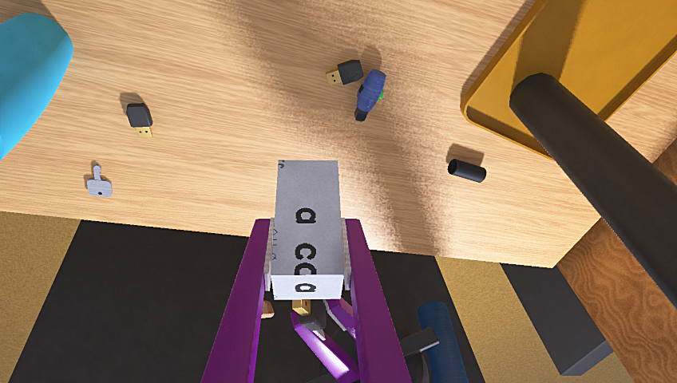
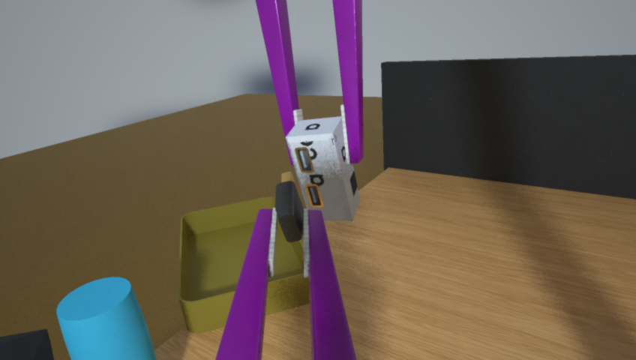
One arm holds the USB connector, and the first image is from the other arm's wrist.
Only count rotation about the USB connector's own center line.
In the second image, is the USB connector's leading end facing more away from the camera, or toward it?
away
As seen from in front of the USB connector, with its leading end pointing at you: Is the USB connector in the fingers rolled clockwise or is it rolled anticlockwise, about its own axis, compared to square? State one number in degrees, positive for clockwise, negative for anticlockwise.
+17
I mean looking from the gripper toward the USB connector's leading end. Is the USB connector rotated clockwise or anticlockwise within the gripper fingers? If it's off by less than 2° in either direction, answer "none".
anticlockwise
